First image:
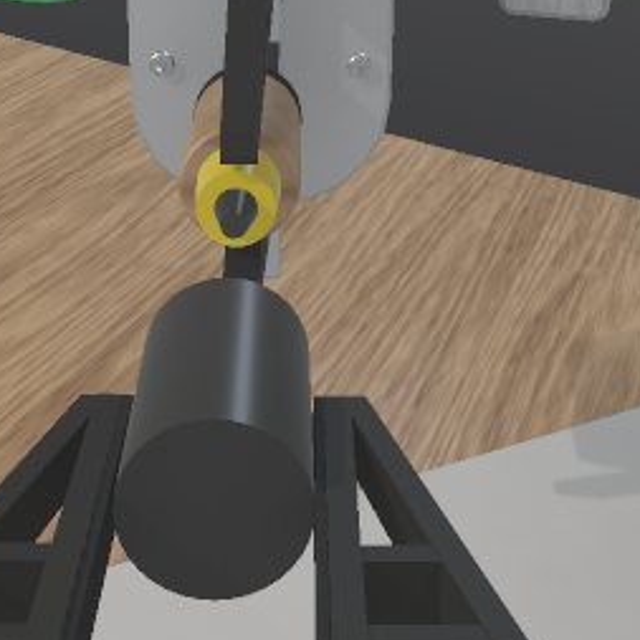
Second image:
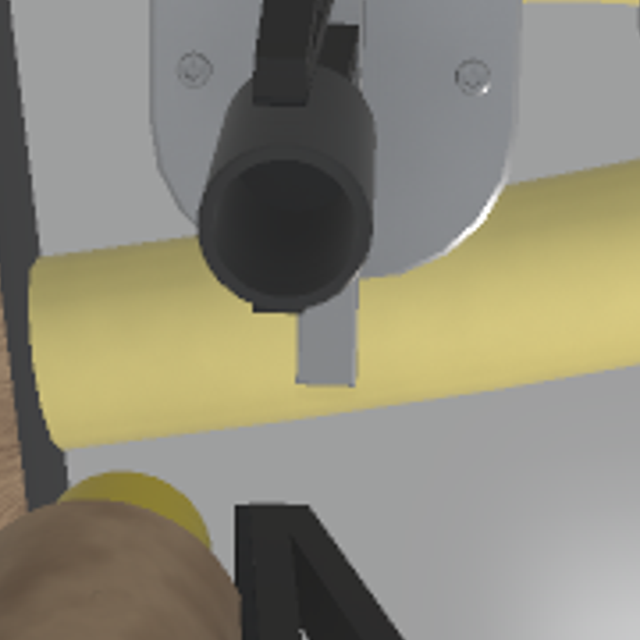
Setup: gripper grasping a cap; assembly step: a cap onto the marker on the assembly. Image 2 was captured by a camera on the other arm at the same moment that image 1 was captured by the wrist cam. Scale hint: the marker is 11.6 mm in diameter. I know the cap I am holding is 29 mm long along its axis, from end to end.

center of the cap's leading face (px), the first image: (227,353)
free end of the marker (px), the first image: (233,225)
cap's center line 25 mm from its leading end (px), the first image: (216,487)
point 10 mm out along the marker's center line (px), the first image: (230,252)
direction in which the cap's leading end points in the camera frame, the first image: [-0.03, -0.27, 0.96]
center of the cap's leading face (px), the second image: (284,228)
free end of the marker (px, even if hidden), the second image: (141,502)
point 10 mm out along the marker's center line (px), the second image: (160,440)
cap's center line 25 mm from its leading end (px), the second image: (297,147)
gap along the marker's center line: 53 mm
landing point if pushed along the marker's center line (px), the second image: (228,484)
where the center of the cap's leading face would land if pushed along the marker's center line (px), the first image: (246,183)
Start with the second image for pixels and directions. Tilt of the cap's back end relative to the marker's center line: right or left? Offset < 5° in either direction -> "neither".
neither
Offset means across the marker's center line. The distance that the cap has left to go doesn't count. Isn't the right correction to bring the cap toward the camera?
No
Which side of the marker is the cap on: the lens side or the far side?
the lens side
